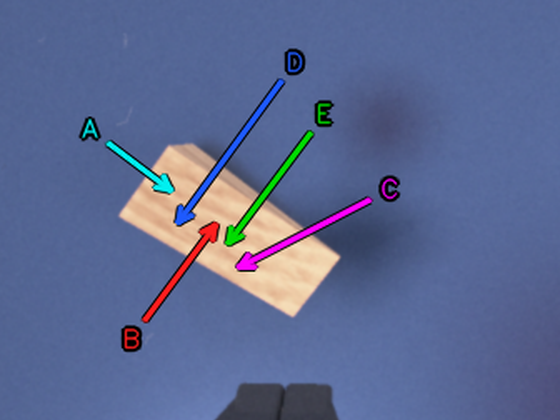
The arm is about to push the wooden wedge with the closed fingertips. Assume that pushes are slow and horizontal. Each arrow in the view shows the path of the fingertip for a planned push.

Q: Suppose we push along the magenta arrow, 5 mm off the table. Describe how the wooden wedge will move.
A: It slides, and turns clockwise by about 55° (seen from above).
